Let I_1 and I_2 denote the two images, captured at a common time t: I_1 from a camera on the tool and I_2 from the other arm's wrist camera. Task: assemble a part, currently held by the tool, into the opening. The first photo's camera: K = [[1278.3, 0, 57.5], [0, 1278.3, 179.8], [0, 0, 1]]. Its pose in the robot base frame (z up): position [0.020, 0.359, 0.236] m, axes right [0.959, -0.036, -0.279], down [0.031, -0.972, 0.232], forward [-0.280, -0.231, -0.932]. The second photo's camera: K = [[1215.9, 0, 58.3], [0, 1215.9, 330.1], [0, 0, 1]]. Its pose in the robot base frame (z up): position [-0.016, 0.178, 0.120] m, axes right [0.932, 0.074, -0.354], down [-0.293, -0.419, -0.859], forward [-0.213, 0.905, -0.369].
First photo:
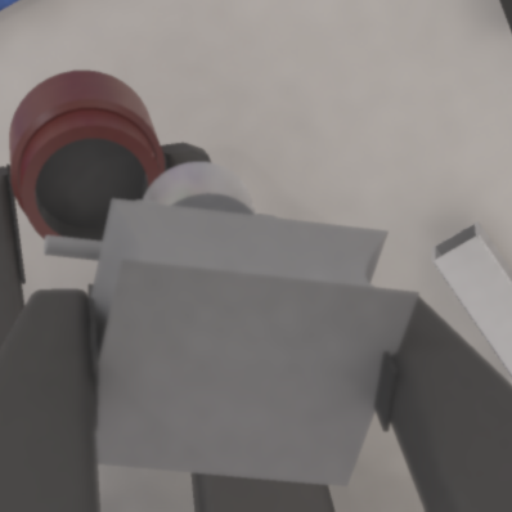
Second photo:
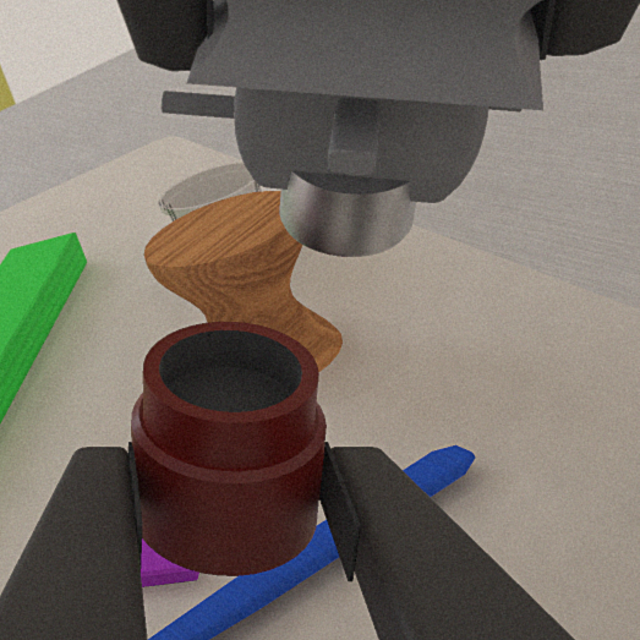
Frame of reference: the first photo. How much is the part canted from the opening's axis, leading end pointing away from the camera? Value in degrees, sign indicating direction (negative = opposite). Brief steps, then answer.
If it were straight, the part would be seen about 25° from end-on
It's seen about 33° from end-on
Its back end leans 33 - 25 = 8° farther from the camera, so its leading end points closer to the camera
Final answer: -8

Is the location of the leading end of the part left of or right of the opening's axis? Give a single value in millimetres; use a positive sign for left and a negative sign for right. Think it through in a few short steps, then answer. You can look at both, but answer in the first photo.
Leading end at (195, 207), opening at (91, 191)
Gap along the axis ≈ 18.4 mm
Pushed straight in, it lands at (176, 159)
Its miss has a component of 90.1 px right
Scale that way ≈ 6.61 px/mm
Offset = 90.1 / 6.61 = 13.6 mm
Final answer: -13.6

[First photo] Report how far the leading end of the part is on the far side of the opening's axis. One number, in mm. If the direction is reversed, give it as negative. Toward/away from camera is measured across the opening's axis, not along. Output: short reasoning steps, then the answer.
The first photo: leading end at (195, 207), opening at (91, 191)
The second photo: leading end at (345, 218), opening at (230, 369)
Let g be the gap along the axis, d the offset away from the first photo's camera, and s the offset to the right in the first photo
s ≈ 13.6 mm
In the first photo it looks 5.0 mm out along the axis: 0.39 g + 0.92 d - 0.08 s = 5.0
In the second photo it looks 18.2 mm out along the axis: 0.82 g - 0.55 d + 0.19 s = 18.2
Solving: g = 18.3 mm, d = -1.1 mm
Final answer: -1.1

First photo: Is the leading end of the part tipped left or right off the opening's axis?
right
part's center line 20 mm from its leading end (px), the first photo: (217, 291)
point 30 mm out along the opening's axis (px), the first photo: (110, 280)
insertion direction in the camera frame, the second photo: [0.04, 0.83, 0.55]
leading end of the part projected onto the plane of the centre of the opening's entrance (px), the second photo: (332, 348)
